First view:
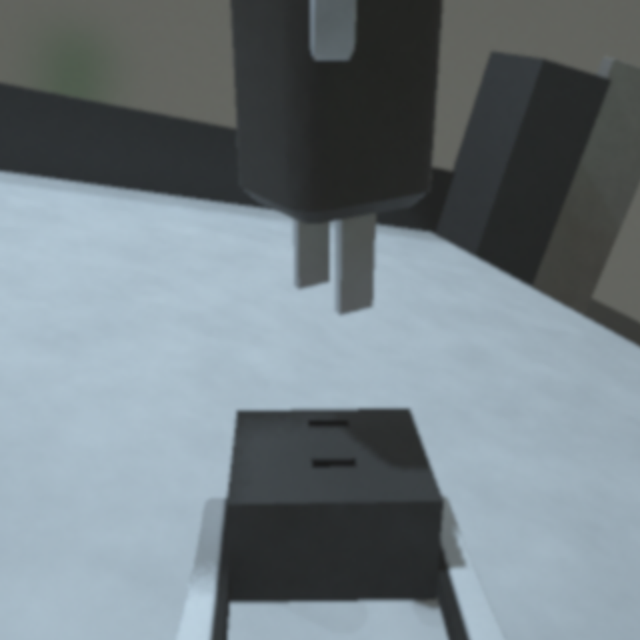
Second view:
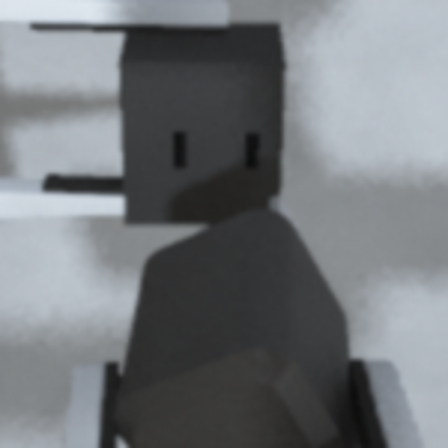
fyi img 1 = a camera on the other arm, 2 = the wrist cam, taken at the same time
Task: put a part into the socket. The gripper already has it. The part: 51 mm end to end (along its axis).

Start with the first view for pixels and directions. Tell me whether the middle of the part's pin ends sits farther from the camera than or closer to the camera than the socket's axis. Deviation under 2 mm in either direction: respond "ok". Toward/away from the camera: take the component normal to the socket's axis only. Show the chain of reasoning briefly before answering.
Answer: The first view: leading end at (332,298), socket at (331,442)
The second view: leading end at (247,227), socket at (215,150)
Let g be the gap along the axis, d the offset away from the first view's camera, and s the offset to the right in the first view
s ≈ -0.2 mm
In the first view it looks 23.5 mm out along the axis: 0.85 g + 0.53 d = 23.5
In the second view it looks 4.9 mm across the axis (right is positive): 1.0 d - 0.09 s = 4.9
Solving: g = 24.6 mm, d = 4.9 mm
So: Farther
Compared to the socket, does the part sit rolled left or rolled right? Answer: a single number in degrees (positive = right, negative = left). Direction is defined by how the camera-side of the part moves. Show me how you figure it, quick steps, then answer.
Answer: Across its leading end, its midline runs from (316,302) to (348,294)
Matched to the socket, that would run from (313,298) to (351,297)
So it's rolled about 29° right
So: 29
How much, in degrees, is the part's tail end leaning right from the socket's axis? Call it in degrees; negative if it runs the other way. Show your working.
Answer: Leading end at (332,298)
30 mm back along its center line: (333,110)
If it were straight, that would be at (334,109)
The difference has a component of 1.4 px left
At about 6.76 px/mm, that's 1.4 / 6.76 = 0.2 mm
Its tail end leans asin(0.2 / 30) = 0° that way
So: 0
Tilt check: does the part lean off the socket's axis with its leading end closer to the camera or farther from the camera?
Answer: Farther
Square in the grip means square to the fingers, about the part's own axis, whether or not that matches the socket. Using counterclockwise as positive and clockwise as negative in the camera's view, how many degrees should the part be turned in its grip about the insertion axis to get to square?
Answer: -29°
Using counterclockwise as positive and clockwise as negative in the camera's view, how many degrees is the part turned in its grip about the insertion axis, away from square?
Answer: +29°
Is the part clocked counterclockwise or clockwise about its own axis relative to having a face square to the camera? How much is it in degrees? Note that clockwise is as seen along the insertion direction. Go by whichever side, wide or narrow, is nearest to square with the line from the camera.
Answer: 33° counterclockwise
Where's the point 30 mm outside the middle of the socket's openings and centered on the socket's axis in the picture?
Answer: (333,276)
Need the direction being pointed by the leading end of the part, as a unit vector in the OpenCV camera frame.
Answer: [0.03, 0.91, 0.42]
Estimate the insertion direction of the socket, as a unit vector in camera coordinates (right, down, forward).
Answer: [0.01, 0.93, 0.37]
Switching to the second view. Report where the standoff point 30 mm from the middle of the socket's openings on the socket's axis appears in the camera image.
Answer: (215,244)
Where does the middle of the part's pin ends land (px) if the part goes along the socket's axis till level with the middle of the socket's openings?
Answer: (243,152)
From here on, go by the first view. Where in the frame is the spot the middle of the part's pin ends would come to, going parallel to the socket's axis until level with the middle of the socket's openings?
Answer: (330,427)
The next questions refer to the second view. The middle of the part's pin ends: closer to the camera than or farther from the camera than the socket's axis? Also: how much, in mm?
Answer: 0.4 mm farther
